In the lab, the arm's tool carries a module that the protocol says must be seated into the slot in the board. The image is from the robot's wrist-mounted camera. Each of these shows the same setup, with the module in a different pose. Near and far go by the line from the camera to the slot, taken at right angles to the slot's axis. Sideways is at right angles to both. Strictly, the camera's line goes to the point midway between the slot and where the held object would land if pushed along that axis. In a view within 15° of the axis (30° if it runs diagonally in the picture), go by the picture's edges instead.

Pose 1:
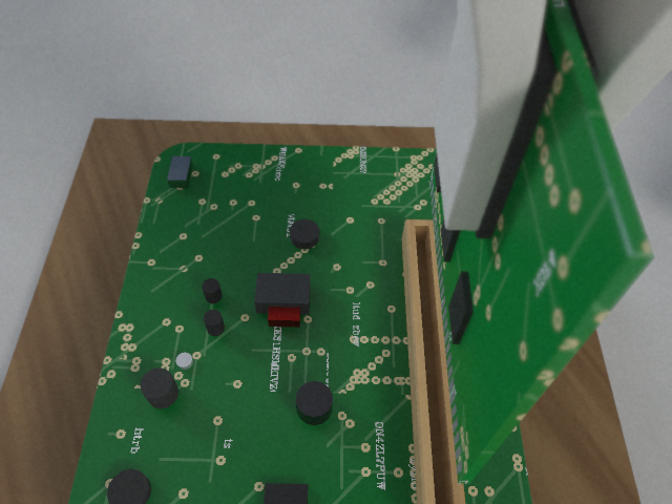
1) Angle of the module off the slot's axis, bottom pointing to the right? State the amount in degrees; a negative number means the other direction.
0
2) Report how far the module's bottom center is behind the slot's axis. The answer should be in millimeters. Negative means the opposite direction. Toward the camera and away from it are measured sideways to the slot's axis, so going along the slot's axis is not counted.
0.0
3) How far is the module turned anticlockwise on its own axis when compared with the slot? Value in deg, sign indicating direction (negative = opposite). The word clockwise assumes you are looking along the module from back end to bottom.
0
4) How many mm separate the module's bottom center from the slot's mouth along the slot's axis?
14.9 mm

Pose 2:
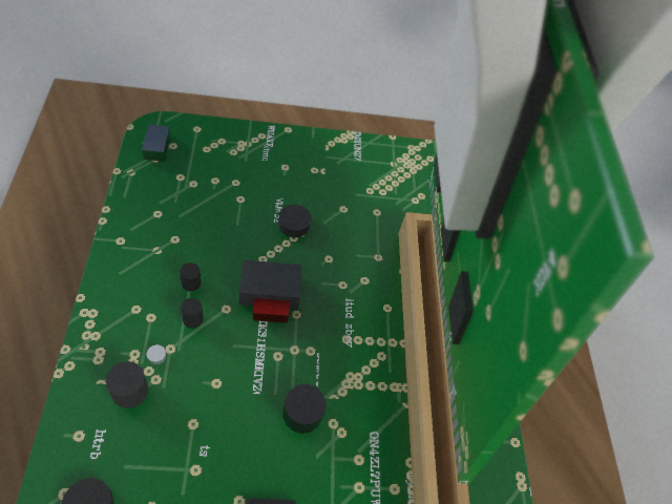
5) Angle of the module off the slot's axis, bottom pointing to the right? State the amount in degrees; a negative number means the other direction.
6
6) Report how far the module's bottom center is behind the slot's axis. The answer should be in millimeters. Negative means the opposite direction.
4.4
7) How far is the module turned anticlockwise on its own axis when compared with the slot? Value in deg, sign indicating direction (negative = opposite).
0
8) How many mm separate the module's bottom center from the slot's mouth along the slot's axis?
6.7 mm
